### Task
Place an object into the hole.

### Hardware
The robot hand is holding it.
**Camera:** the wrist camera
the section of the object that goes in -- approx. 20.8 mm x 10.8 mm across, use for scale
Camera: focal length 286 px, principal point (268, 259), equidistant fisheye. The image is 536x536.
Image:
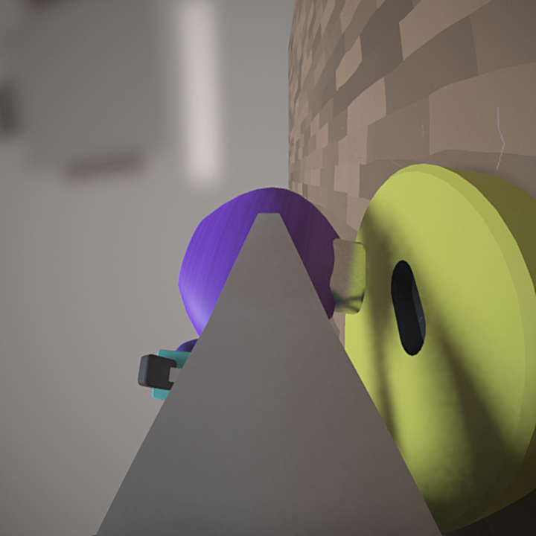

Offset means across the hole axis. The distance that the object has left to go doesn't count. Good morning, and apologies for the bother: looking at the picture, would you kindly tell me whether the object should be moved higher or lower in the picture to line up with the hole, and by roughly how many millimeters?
Lower, by 7.6 mm
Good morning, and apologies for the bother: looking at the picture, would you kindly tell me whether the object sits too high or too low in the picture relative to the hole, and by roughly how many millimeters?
Too high, by 7.6 mm
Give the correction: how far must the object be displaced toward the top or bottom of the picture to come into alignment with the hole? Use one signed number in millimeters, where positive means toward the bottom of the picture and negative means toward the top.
+7.6 mm
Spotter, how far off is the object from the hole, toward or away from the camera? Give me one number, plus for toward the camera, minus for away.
-10.8 mm
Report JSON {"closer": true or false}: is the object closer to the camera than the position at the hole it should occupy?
{"closer": false}
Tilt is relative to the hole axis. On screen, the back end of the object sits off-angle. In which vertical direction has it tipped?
Up
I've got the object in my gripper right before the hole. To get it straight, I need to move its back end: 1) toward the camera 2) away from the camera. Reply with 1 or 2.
1
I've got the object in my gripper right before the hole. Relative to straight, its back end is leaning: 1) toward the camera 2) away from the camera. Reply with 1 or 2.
2
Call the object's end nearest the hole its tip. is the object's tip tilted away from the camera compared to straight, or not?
no
